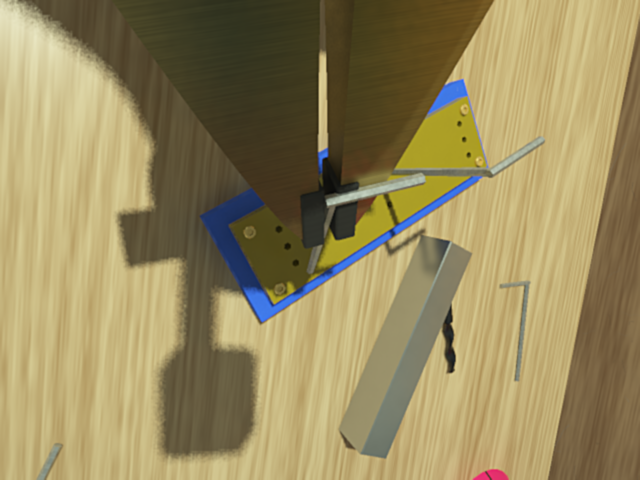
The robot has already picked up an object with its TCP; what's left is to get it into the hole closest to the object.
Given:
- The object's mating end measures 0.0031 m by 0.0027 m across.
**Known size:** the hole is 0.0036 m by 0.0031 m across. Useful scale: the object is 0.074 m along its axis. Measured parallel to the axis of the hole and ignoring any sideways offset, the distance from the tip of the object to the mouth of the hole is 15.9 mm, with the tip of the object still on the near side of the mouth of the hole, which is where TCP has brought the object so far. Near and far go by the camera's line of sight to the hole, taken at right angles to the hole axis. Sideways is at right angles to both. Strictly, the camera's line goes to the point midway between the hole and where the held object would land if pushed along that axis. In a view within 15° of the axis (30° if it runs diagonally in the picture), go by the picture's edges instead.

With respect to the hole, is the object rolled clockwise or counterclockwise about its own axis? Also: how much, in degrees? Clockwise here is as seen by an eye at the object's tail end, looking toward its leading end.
Hard to tell from this view: somewhere between 31° clockwise and 7° counterclockwise. I'd look again from closer, or from another side.

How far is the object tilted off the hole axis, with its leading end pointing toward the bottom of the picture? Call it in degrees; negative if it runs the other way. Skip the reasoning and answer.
+14

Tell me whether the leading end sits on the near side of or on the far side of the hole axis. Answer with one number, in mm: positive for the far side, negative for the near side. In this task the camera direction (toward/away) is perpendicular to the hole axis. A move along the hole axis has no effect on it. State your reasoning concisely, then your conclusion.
Leading end at (310, 270), hole at (295, 262)
Gap along the axis ≈ 15.9 mm
Pushed straight in, it lands at (295, 263)
Its miss has a component of 0.0 px to the far side
Scale that way ≈ 1.98 px/mm
Offset = 0.0 / 1.98 = 0.0 mm
=> 0.0

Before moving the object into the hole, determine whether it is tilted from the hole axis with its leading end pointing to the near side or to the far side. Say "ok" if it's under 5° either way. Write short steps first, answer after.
Leading end at (310, 270)
50 mm back along its center line: (322, 230)
If it were straight, that would be at (376, 304)
The difference has a component of 67.4 px to the near side
At about 2.74 px/mm, that's 67.4 / 2.74 = 24.6 mm
Its tail end leans asin(24.6 / 50) = 29° that way, so its leading end points to the far side
=> far side

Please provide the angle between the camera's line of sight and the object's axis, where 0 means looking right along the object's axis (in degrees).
15°

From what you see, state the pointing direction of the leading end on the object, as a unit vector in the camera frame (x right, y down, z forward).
[-0.10, 0.31, 0.94]
